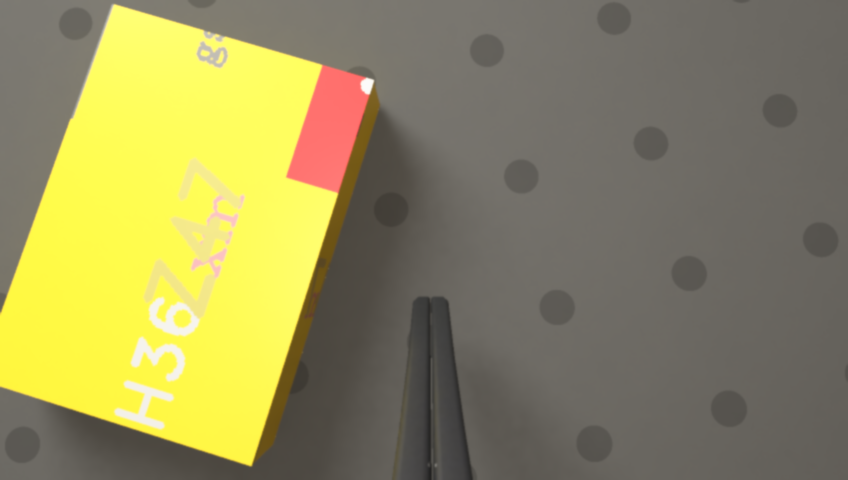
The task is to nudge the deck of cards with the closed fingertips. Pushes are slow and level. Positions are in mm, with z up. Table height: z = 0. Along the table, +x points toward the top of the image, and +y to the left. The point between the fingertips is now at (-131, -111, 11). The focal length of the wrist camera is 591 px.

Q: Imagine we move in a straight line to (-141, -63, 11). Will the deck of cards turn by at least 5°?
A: Yes
